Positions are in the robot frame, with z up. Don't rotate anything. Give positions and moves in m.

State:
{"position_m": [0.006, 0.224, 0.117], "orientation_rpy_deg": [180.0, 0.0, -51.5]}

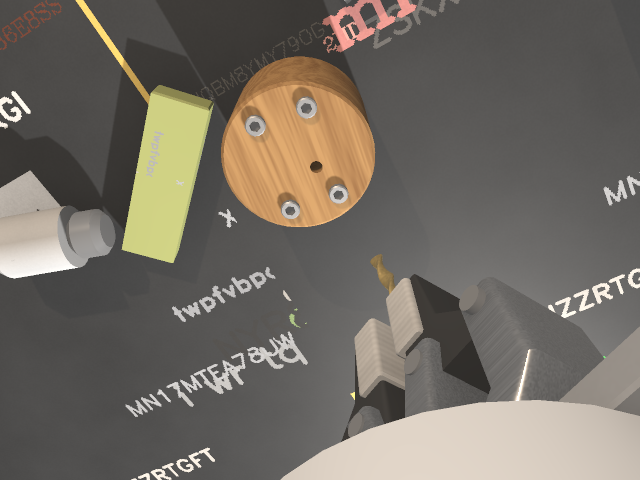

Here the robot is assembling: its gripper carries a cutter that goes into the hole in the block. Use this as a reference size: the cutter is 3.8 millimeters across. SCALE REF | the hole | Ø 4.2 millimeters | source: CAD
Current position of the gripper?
[0.006, 0.224, 0.117]
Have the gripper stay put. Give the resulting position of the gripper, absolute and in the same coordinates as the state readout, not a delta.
[0.006, 0.224, 0.117]
